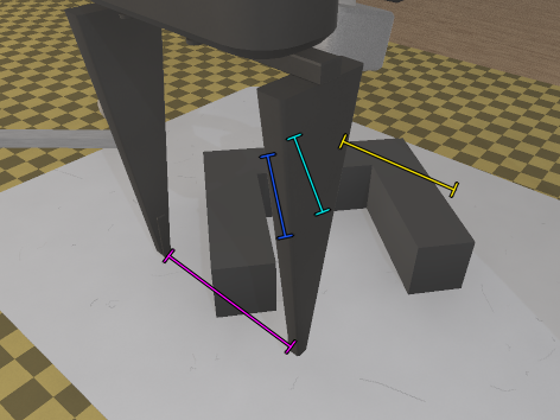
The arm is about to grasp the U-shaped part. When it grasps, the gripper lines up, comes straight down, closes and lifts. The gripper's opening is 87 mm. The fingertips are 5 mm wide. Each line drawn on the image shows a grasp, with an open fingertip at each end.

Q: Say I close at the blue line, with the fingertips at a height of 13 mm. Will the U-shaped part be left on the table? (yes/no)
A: no
